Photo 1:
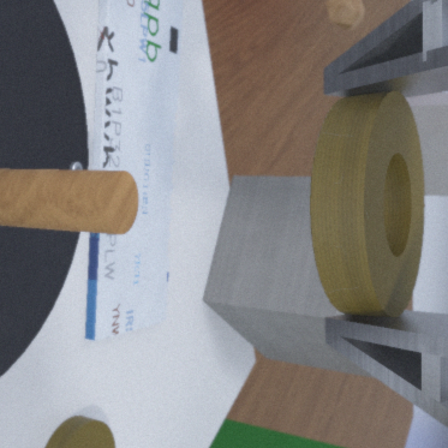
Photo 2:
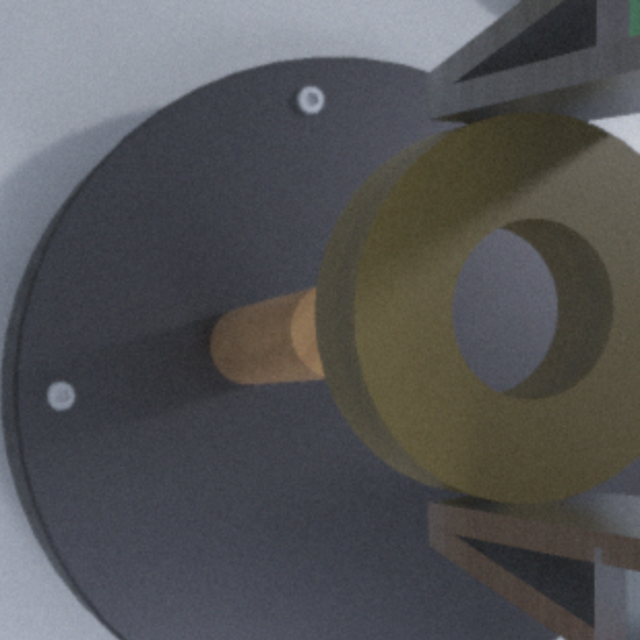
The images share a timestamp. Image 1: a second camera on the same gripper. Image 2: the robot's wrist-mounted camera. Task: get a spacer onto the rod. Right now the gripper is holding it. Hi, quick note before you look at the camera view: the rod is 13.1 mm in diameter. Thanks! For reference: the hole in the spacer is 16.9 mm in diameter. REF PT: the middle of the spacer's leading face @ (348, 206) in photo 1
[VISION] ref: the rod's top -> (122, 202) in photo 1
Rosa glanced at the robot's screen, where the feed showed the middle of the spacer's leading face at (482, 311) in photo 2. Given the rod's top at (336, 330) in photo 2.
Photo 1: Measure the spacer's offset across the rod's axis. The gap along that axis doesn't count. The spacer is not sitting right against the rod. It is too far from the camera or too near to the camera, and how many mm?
Too far from the camera, by 3.6 mm.

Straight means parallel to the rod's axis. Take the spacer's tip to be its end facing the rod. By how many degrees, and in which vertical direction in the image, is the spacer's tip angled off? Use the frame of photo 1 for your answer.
4° down

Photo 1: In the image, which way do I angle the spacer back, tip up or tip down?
Tip up

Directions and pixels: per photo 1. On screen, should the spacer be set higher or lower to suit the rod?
lower

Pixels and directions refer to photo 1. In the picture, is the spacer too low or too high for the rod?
It's too high in the picture.

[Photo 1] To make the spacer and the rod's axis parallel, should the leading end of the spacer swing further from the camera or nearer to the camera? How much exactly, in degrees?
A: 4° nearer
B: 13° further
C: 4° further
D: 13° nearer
A

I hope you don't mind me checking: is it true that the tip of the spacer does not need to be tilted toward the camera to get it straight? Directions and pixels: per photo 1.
No
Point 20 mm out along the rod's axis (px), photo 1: (215, 207)
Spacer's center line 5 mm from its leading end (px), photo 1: (380, 205)
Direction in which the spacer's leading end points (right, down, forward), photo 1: [-0.76, -0.02, 0.65]
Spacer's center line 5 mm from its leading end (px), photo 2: (514, 310)
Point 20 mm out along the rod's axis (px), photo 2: (407, 318)
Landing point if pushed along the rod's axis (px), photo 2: (312, 338)
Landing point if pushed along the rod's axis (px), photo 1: (131, 197)
